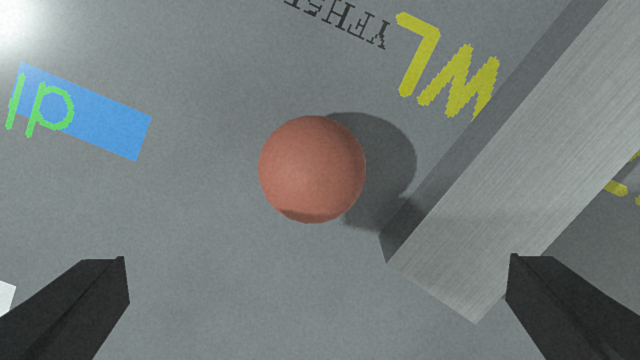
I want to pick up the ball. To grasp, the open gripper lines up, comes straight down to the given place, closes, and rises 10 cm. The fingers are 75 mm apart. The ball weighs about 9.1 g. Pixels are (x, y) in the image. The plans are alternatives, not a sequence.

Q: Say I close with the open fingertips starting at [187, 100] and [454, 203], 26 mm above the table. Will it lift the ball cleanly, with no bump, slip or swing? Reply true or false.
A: false

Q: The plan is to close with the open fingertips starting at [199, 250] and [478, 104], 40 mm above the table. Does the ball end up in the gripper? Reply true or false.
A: false

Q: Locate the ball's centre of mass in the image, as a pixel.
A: [312, 169]
